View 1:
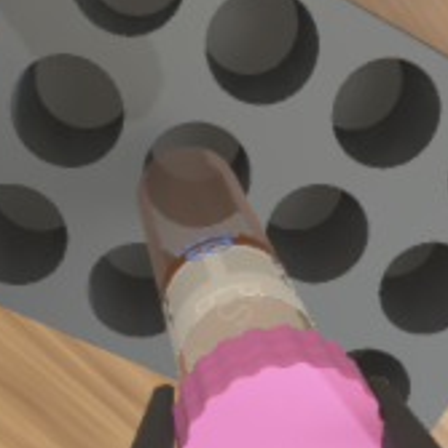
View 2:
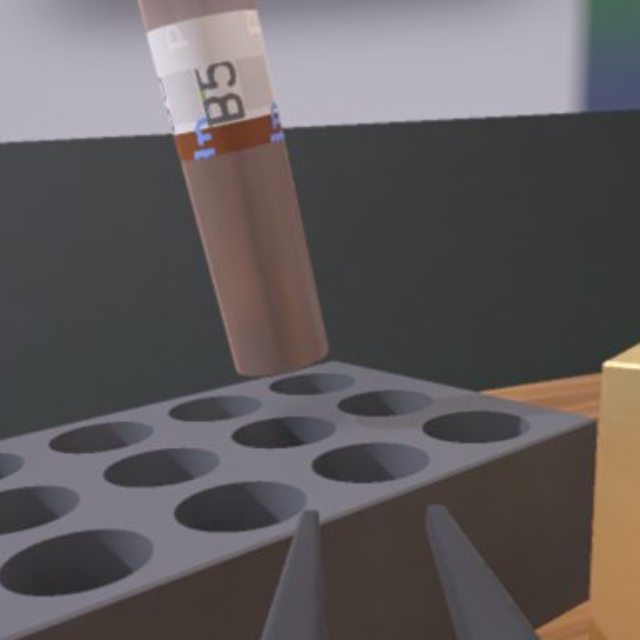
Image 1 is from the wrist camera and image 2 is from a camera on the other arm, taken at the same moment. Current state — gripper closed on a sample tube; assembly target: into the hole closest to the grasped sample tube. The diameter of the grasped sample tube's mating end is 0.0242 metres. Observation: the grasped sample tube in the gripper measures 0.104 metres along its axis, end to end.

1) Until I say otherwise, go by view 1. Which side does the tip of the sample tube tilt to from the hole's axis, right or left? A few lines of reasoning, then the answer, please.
Tip at (187, 194)
50 mm back along its center line: (222, 287)
If it were straight, that would be at (189, 268)
The difference has a component of 32.6 px right
At about 5.24 px/mm, that's 32.6 / 5.24 = 6.2 mm
Its back end leans asin(6.2 / 50) = 7° that way, so its tip points left
So: left

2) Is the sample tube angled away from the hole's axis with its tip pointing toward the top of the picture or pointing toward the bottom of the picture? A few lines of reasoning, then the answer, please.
Tip at (187, 194)
50 mm back along its center line: (222, 287)
If it were straight, that would be at (189, 268)
The difference has a component of 21.5 px toward the bottom of the picture
At about 4.88 px/mm, that's 21.5 / 4.88 = 4.4 mm
Its back end leans asin(4.4 / 50) = 5° that way, so its tip points toward the top of the picture
So: up

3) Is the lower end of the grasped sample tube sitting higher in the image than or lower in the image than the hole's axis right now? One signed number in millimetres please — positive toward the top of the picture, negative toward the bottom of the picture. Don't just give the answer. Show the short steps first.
Tip at (187, 194), hole at (197, 176)
Gap along the axis ≈ 17.8 mm
Pushed straight in, it lands at (186, 174)
Its miss has a component of 1.3 px toward the top of the picture
Scale that way ≈ 3.87 px/mm
Offset = 1.3 / 3.87 = 0.3 mm
So: 0.3

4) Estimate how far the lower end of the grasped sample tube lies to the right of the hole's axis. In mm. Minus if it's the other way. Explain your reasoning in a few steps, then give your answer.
Tip at (187, 194), hole at (197, 176)
Gap along the axis ≈ 17.8 mm
Pushed straight in, it lands at (186, 174)
Its miss has a component of 10.5 px left
Scale that way ≈ 3.95 px/mm
Offset = 10.5 / 3.95 = 2.7 mm
So: -2.7
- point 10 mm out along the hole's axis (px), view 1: (198, 186)
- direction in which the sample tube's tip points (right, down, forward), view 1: [-0.19, -0.52, 0.83]
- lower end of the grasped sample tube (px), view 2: (283, 362)
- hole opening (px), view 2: (284, 431)
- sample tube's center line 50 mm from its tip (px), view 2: (234, 156)
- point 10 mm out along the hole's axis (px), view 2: (280, 394)
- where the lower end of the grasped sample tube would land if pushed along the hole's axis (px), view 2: (289, 428)

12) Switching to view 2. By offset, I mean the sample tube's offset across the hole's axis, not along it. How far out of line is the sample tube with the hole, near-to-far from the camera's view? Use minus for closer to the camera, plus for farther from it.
+2.2 mm

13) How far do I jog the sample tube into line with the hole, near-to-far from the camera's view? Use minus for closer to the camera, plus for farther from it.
-2.2 mm

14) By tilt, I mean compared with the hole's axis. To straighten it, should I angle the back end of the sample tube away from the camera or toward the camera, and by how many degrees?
Away from the camera, 4 degrees
